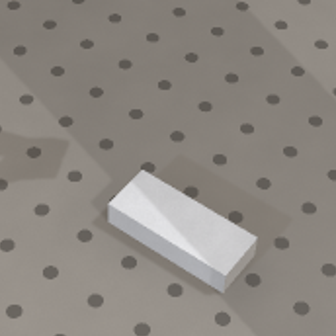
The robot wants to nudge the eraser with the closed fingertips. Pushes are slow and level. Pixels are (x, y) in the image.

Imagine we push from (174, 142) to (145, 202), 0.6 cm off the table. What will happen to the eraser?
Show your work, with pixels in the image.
In the image, it goes mostly down.
The center of mass is at (181, 229).
The push's line passes left of the center of mass.
Pushing down, left of the center of mass, turns it counterclockwise.
Answer: It slides, and turns counterclockwise by about 30° (seen from above).
